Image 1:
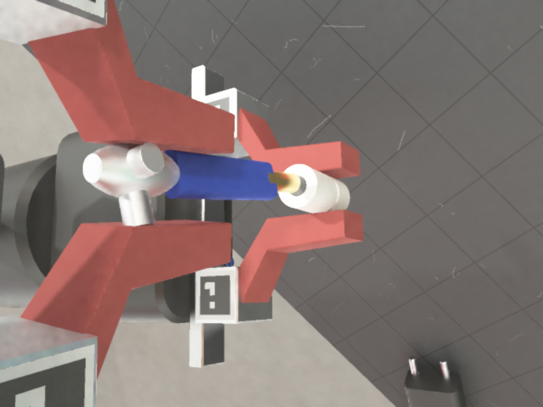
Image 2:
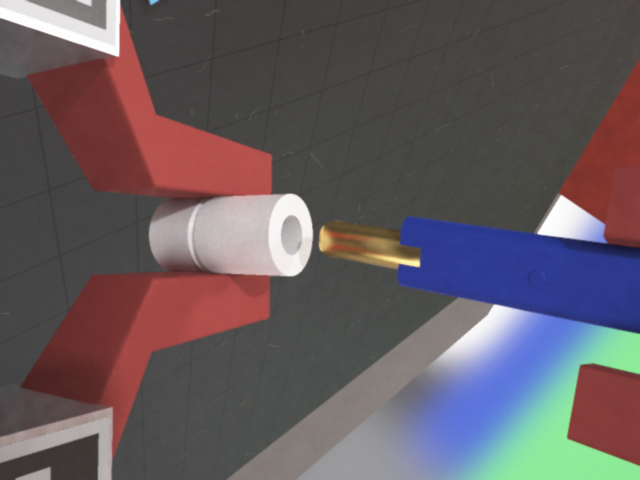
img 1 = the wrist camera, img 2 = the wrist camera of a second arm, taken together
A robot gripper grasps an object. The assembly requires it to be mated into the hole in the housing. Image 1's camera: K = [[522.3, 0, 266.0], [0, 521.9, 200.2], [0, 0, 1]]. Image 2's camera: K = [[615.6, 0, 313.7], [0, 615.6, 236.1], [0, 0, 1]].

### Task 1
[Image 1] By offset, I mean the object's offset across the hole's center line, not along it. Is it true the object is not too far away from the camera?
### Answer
Yes

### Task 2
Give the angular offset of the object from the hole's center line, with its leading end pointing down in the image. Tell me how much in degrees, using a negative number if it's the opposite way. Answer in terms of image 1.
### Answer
-8

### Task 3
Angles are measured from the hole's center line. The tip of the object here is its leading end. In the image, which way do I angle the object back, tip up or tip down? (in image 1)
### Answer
Tip down

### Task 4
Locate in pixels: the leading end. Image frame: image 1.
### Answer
(292, 183)

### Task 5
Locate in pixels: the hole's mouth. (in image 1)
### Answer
(297, 185)

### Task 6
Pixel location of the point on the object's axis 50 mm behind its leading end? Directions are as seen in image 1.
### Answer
(158, 173)

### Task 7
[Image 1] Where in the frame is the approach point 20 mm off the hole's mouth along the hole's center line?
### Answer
(258, 171)

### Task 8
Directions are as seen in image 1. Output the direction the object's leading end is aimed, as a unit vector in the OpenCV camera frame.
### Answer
[0.54, 0.01, 0.84]

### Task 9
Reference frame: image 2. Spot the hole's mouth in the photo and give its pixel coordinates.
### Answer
(291, 235)

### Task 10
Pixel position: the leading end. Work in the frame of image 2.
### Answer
(327, 237)

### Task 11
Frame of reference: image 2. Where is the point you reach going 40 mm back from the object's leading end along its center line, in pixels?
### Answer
(632, 289)

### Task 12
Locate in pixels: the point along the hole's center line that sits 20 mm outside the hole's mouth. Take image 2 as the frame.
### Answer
(420, 235)

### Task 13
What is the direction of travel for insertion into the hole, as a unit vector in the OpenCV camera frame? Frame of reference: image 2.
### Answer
[-0.87, 0.00, 0.50]

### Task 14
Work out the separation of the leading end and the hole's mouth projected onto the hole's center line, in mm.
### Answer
5.2 mm

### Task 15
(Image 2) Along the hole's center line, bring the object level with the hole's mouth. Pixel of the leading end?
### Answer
(296, 237)

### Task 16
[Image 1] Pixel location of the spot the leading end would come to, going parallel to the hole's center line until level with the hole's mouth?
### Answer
(301, 186)

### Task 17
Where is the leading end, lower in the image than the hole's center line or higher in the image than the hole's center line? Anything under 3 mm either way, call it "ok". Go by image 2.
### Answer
ok

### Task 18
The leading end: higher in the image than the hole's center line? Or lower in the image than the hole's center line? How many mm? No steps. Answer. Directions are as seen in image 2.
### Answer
lower, 0.4 mm
